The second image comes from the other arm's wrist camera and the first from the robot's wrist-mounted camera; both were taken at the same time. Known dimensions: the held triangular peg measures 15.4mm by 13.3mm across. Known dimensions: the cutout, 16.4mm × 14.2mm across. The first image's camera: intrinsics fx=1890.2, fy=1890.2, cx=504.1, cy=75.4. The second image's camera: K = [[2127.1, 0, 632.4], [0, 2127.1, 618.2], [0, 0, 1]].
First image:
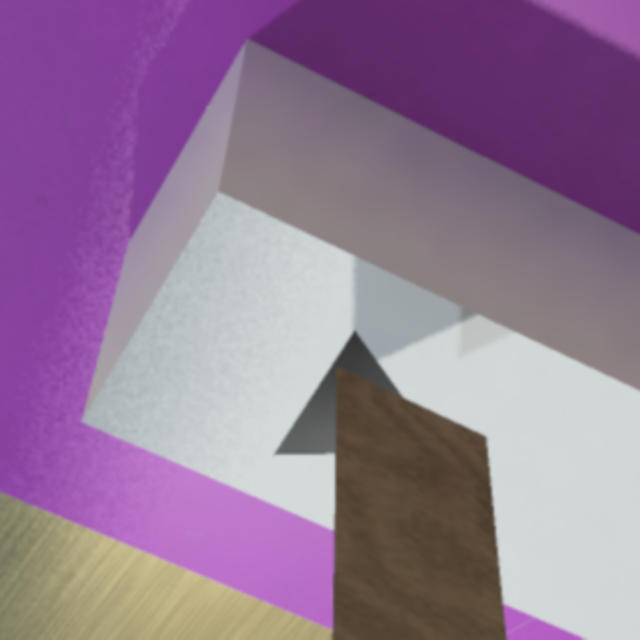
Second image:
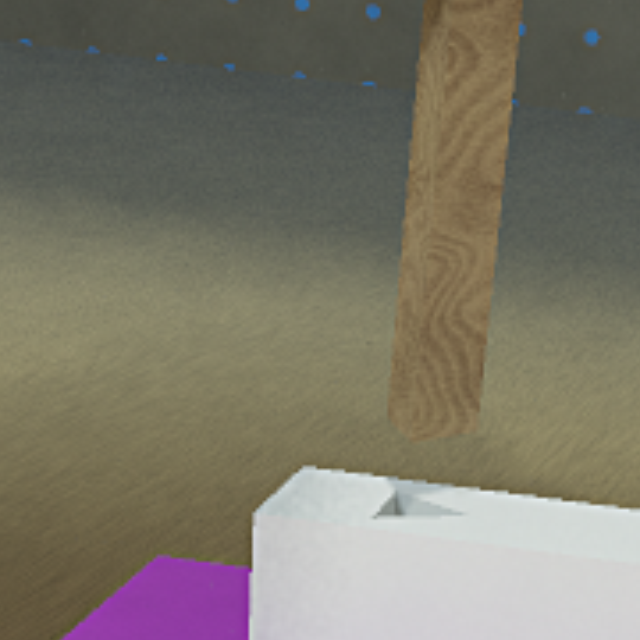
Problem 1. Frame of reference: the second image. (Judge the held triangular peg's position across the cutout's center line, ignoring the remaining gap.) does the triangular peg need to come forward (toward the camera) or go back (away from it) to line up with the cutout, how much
forward, 6 mm

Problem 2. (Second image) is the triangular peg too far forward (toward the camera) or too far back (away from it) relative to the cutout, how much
too far back, 6 mm

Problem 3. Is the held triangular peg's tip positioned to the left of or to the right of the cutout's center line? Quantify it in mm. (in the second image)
1 mm right

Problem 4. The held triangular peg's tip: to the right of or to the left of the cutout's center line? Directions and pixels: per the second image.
right

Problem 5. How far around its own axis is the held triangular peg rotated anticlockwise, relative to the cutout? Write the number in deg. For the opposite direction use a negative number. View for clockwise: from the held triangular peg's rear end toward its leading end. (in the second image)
28

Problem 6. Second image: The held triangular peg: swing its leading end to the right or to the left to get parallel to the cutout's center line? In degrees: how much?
2° right
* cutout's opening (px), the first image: (357, 413)
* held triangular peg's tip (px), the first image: (386, 437)
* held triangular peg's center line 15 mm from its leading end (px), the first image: (389, 550)
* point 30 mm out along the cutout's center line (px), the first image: (347, 633)
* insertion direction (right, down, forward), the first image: [-0.04, -0.43, 0.90]
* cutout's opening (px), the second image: (412, 508)
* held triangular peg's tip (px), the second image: (425, 430)
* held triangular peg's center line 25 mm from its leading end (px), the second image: (439, 278)
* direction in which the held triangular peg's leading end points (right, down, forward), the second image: [-0.13, 0.93, 0.34]
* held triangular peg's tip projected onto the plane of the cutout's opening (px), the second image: (420, 497)
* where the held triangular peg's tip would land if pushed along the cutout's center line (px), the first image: (388, 363)
